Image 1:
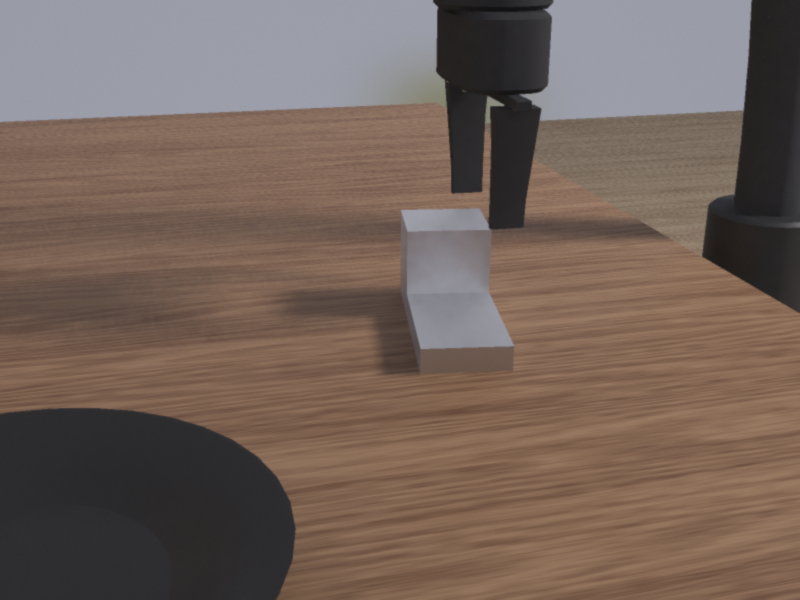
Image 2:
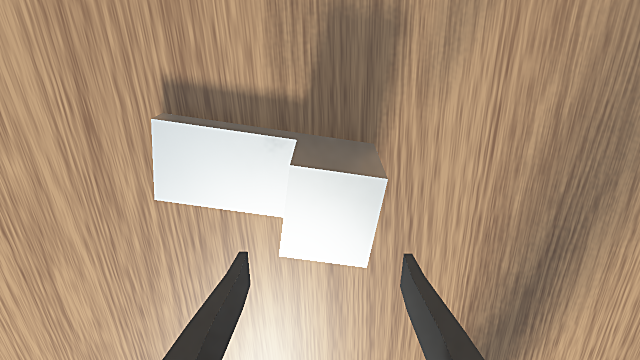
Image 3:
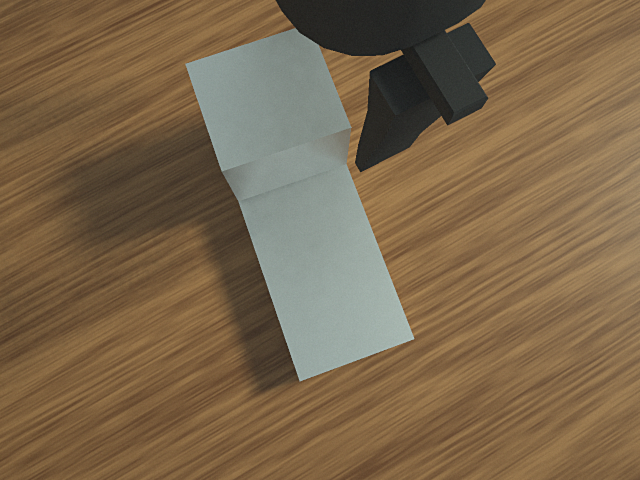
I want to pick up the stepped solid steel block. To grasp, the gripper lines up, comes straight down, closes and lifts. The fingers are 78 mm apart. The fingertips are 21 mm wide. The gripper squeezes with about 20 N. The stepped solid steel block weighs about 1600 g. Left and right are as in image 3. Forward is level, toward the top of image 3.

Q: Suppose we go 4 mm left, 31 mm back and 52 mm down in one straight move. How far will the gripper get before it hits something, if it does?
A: About 34 mm
